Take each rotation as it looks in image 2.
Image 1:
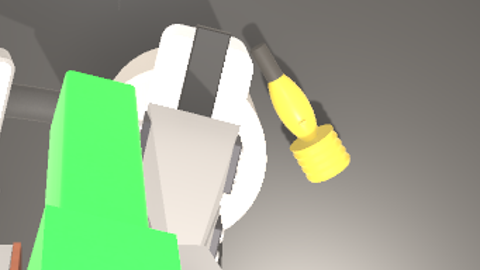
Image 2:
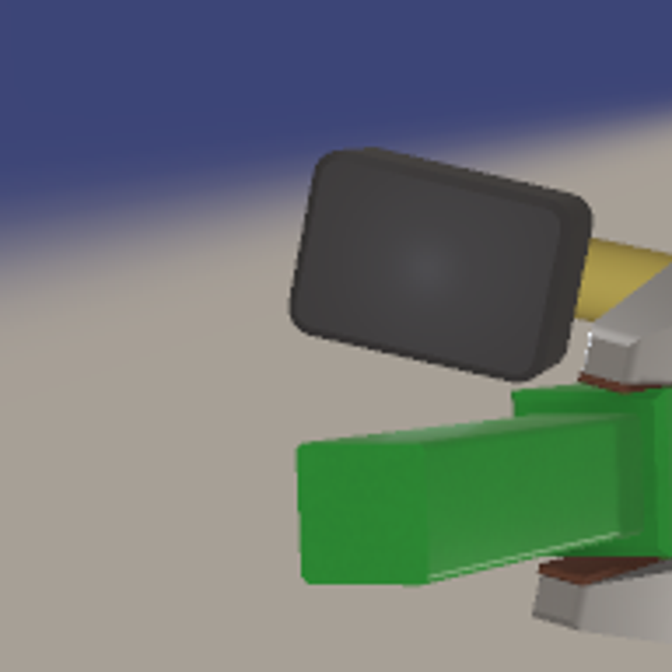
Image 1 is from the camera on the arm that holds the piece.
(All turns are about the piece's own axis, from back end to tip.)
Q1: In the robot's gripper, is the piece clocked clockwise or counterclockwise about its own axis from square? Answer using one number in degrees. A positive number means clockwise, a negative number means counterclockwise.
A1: -15
